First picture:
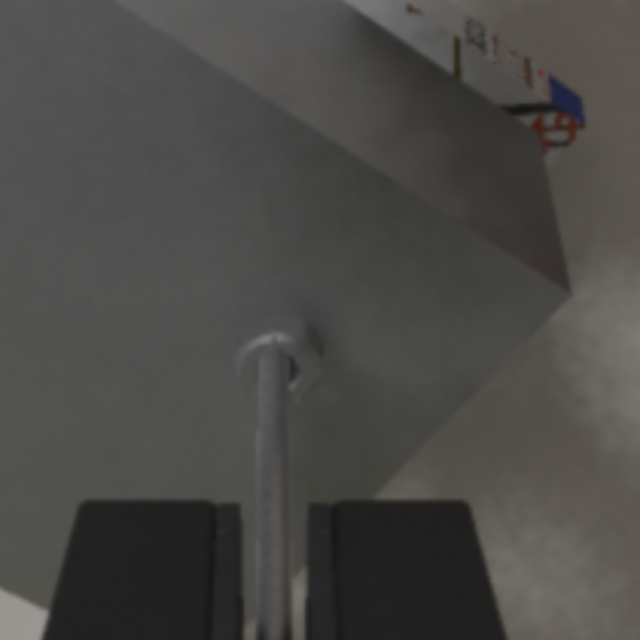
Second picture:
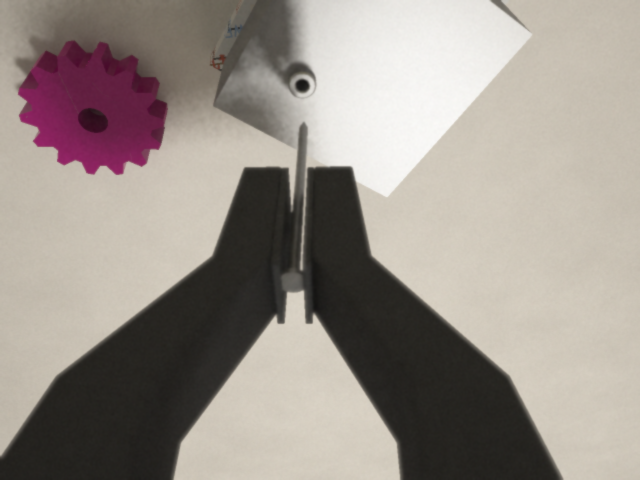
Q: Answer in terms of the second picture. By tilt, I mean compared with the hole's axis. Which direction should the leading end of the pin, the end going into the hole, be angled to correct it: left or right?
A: left
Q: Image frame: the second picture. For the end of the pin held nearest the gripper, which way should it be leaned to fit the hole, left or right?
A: right
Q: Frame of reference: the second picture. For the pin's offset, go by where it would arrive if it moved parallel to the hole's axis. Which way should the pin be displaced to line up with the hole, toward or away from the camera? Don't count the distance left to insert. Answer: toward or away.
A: toward
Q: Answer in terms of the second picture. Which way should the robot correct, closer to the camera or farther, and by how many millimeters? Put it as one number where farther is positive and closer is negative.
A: -7 mm
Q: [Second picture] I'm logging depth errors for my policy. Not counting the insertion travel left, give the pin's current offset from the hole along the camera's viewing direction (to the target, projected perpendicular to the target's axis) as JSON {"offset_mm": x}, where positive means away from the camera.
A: {"offset_mm": 7}
